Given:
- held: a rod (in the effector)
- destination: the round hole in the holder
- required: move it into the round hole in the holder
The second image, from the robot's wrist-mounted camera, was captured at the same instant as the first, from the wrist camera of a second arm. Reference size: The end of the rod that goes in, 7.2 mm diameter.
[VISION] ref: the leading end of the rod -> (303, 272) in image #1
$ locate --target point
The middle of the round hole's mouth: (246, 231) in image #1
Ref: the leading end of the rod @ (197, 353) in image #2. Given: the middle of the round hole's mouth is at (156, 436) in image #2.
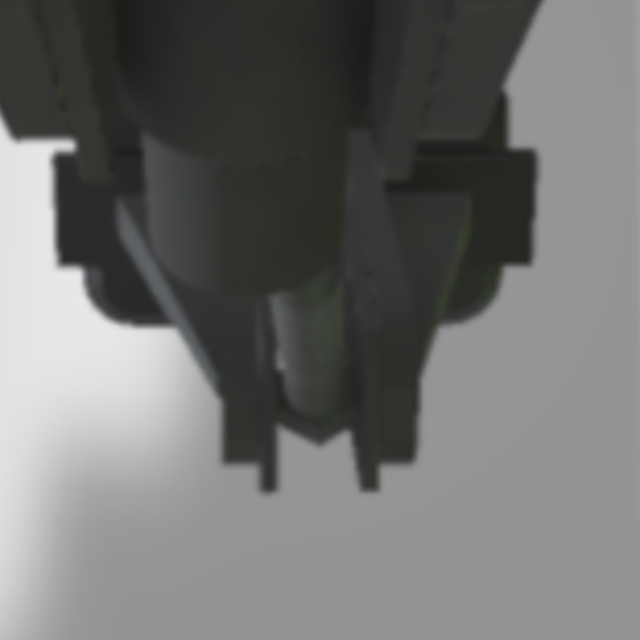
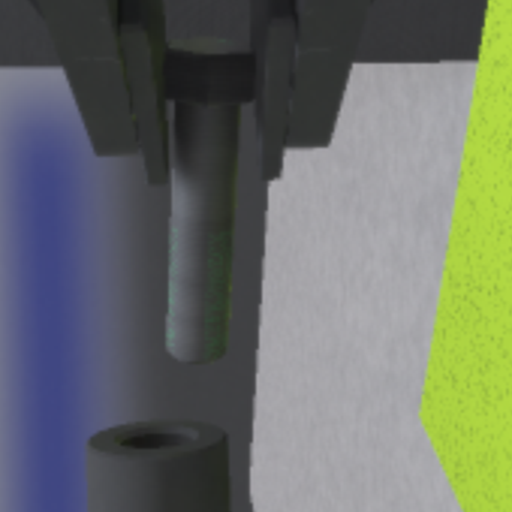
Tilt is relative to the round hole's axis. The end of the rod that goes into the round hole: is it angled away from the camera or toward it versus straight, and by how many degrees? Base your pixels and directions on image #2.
Away from the camera, 18°
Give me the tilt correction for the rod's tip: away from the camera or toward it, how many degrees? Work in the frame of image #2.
Toward the camera, 18°
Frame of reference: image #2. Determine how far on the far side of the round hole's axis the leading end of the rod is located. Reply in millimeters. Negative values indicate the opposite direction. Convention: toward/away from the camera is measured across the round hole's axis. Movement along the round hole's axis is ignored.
-6.2
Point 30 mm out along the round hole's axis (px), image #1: (247, 437)
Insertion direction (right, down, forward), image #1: [0.00, -0.76, -0.65]
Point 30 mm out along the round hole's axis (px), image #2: (145, 195)
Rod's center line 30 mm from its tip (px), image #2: (207, 106)
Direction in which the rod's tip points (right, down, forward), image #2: [-0.05, 0.94, 0.34]
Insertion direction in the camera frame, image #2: [0.04, 1.00, 0.03]
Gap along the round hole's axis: 11.2 mm
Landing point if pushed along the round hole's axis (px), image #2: (201, 447)
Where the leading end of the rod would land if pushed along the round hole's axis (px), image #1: (305, 188)
